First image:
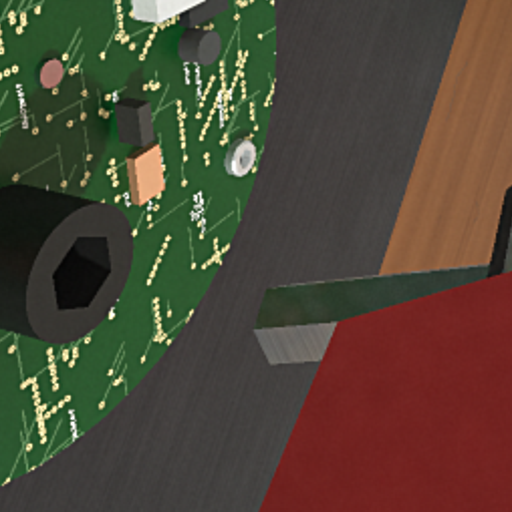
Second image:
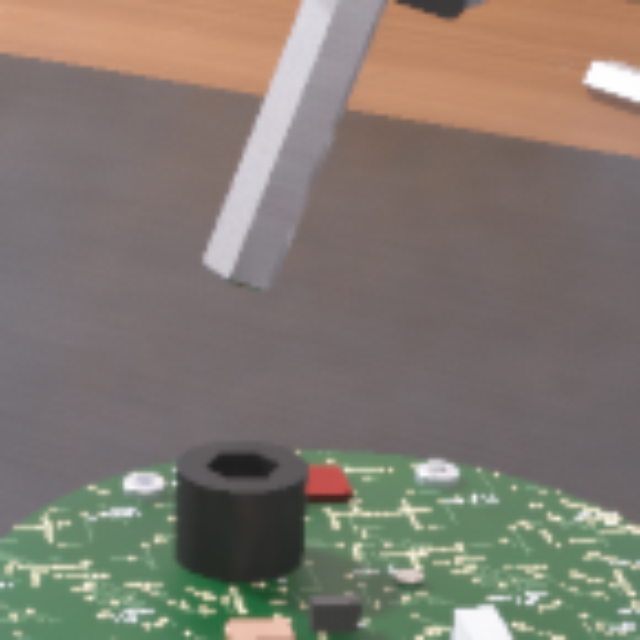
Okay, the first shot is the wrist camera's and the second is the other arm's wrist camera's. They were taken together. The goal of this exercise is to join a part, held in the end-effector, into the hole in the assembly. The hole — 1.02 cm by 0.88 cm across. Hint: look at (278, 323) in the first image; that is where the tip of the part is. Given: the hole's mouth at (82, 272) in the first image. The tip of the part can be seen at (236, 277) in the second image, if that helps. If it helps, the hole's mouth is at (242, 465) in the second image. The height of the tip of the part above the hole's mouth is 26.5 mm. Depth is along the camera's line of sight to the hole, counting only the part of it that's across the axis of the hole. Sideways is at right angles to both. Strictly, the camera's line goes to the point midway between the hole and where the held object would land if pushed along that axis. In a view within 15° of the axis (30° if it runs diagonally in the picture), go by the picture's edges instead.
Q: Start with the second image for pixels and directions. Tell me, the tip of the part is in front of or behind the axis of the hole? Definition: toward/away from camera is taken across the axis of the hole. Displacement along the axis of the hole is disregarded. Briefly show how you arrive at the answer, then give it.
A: The second image: tip at (236, 277), hole at (242, 465)
The first image: tip at (278, 323), hole at (82, 272)
Let g be the gap along the axis, d the offset away from the second image's camera, and s the offset to the right in the second image
s ≈ -1.8 mm
In the second image it looks 23.3 mm out along the axis: 0.92 g + 0.39 d = 23.3
In the first image it looks 22.7 mm out along the axis: 0.78 g - 0.54 d - 0.33 s = 22.7
Solving: g = 26.5 mm, d = -2.7 mm
Answer: In front
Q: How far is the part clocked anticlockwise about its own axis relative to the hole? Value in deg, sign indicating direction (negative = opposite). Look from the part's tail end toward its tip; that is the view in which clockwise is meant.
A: 4
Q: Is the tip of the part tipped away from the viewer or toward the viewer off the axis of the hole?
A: Toward
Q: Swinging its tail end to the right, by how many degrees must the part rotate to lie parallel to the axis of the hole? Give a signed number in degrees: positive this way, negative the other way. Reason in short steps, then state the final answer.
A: Tip at (236, 277)
30 mm back along its center line: (329, 42)
If it were straight, that would be at (247, 30)
The difference has a component of 82.6 px to the right
At about 8.56 px/mm, that's 82.6 / 8.56 = 9.6 mm
Its tail end leans asin(9.6 / 30) = 19° that way, so its tip points to the left
Answer: -19
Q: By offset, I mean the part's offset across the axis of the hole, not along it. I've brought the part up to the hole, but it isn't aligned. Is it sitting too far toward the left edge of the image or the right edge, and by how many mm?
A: The left edge, 1.8 mm
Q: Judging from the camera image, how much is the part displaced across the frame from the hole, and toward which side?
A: 1.8 mm toward the left
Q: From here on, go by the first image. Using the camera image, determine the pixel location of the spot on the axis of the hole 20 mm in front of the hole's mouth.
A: (218, 307)
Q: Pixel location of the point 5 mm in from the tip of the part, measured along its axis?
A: (312, 320)
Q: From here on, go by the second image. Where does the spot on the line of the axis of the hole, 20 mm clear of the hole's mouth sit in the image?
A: (249, 319)
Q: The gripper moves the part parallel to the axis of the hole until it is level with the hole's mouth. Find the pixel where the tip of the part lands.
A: (228, 473)
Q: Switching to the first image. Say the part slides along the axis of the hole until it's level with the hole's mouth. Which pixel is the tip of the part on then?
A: (100, 277)
